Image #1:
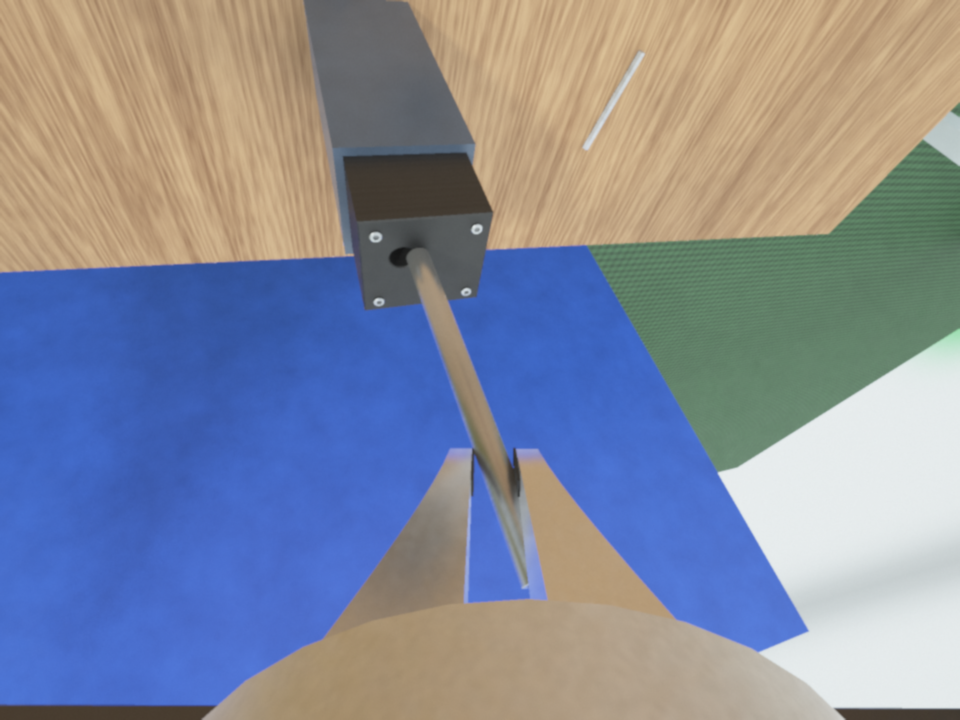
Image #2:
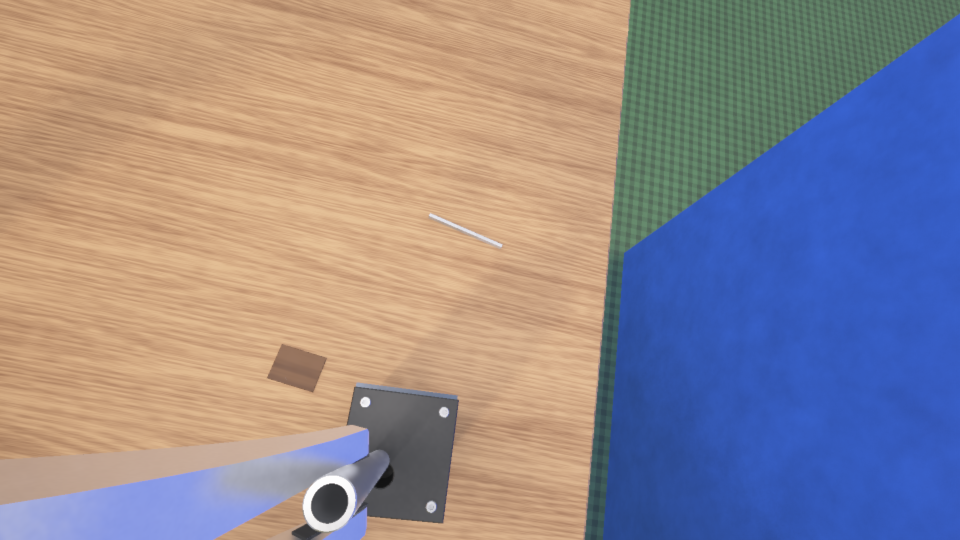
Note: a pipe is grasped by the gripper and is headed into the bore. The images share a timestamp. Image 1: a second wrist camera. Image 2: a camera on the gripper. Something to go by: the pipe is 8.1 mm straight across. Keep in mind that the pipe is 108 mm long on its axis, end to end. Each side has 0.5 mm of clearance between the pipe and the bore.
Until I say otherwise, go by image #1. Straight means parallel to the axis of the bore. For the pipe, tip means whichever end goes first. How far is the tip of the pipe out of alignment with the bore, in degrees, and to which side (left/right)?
3 degrees, left
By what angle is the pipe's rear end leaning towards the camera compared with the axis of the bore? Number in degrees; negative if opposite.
1
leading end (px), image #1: [418, 257]
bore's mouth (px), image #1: [402, 257]
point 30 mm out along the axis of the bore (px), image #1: [420, 324]
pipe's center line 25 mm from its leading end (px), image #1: [437, 310]
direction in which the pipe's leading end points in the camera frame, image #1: [-0.32, -0.79, 0.53]
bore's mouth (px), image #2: [381, 475]
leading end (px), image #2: [378, 461]
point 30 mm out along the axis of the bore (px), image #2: [376, 488]
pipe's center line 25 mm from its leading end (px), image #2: [373, 465]
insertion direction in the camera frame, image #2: [-0.16, 0.30, 0.94]
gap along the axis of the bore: 2.2 mm
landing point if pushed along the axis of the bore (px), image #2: [378, 460]
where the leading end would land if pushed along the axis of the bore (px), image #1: [416, 252]
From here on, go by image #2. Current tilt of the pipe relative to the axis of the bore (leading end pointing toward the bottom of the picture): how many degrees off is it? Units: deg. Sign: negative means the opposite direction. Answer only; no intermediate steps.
3
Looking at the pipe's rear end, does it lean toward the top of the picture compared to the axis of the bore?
yes
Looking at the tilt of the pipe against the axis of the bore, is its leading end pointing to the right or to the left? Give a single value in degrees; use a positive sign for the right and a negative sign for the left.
1
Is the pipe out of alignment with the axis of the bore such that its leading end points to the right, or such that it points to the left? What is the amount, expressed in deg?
1° right
